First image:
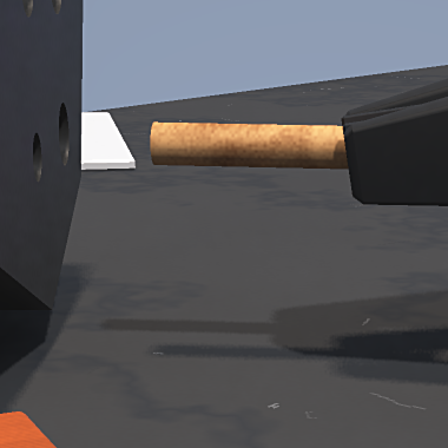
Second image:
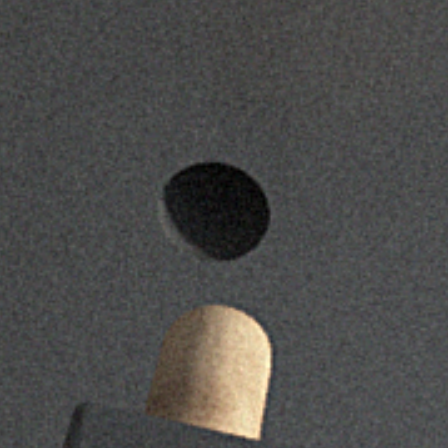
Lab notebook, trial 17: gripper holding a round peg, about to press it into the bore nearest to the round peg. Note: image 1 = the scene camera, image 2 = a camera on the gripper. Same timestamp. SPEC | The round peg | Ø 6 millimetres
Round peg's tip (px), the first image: (154, 143)
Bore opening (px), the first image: (37, 157)
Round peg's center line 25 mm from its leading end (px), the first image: (330, 147)
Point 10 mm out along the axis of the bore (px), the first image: (107, 157)
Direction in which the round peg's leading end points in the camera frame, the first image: [-1.00, -0.03, 0.07]
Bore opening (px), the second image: (214, 212)
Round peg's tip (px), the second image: (216, 355)
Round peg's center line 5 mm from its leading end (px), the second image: (207, 396)
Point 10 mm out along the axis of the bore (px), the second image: (194, 290)
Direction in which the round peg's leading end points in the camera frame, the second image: [0.13, -0.38, 0.92]
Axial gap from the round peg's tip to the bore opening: 16.7 mm
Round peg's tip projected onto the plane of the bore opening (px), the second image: (246, 218)
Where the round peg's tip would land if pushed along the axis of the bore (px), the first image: (36, 143)
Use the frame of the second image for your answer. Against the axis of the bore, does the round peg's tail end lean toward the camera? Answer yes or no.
Yes
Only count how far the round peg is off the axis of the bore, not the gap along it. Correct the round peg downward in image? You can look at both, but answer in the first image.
Yes
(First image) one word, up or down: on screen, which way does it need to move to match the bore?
down
